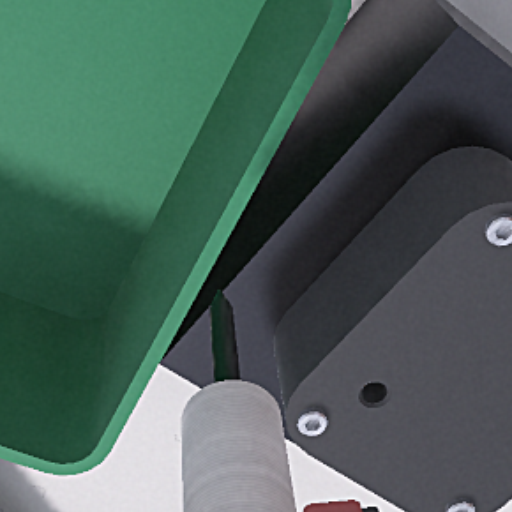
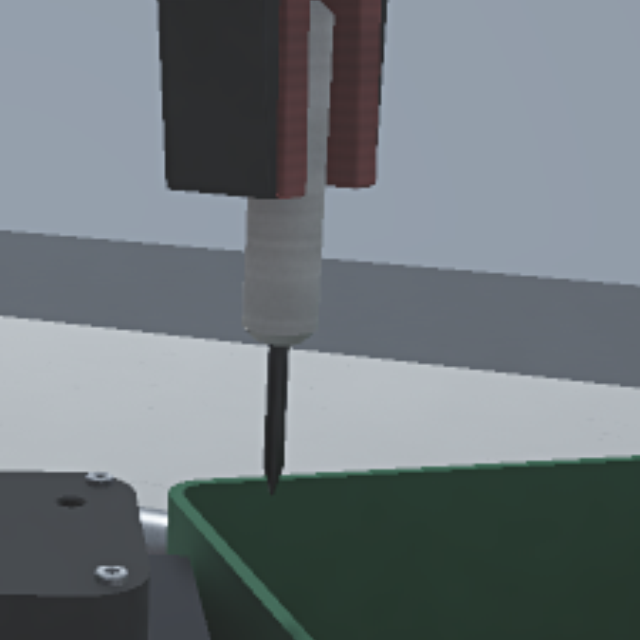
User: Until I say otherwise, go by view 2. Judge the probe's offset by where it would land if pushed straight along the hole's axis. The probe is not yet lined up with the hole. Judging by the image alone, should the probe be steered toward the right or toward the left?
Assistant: Toward the left
